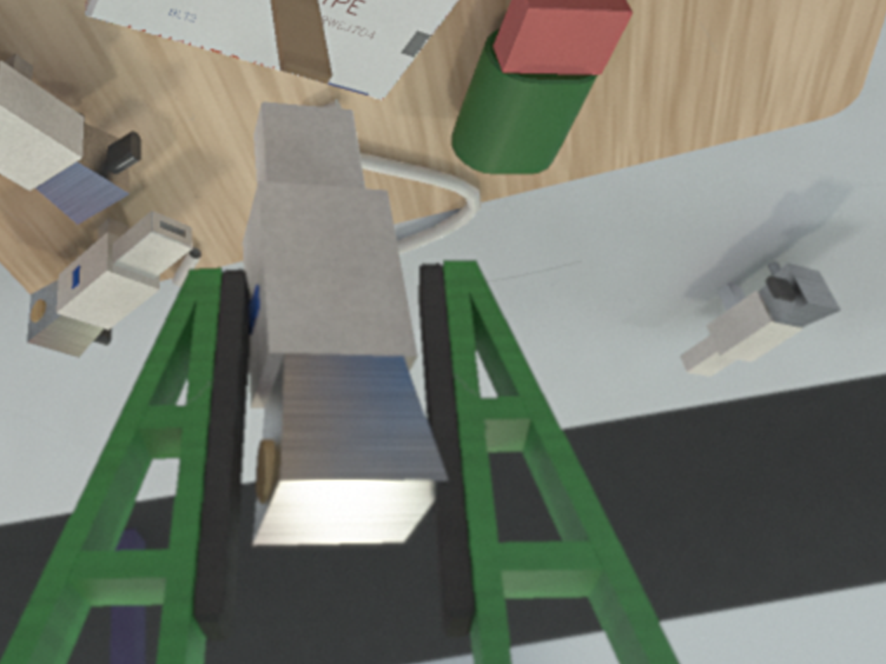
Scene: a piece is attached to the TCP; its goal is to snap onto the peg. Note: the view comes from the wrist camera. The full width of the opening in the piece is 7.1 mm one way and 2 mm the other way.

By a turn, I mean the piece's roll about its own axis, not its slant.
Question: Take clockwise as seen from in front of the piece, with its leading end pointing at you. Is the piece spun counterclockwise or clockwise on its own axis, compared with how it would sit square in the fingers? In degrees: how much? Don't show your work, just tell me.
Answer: 16° counterclockwise
